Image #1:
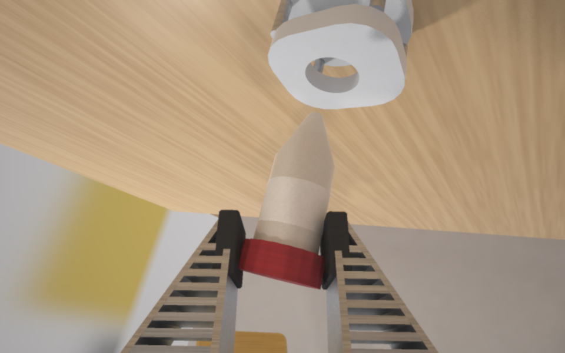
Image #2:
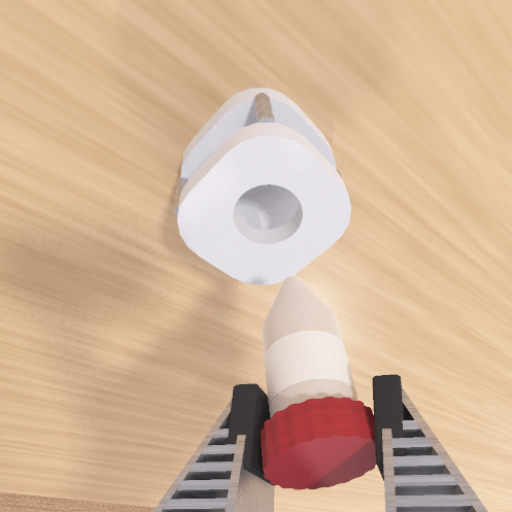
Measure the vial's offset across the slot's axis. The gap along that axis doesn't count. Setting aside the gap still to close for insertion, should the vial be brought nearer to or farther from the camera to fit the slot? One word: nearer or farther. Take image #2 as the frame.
nearer

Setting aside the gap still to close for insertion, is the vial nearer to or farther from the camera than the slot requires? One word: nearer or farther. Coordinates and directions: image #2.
farther

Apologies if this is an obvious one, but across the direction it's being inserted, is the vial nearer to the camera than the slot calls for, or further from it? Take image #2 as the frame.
further

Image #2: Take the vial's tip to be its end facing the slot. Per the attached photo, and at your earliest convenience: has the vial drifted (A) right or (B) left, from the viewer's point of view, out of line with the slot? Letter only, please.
A

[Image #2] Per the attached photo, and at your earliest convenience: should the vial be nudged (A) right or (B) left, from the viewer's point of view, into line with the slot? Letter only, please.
B
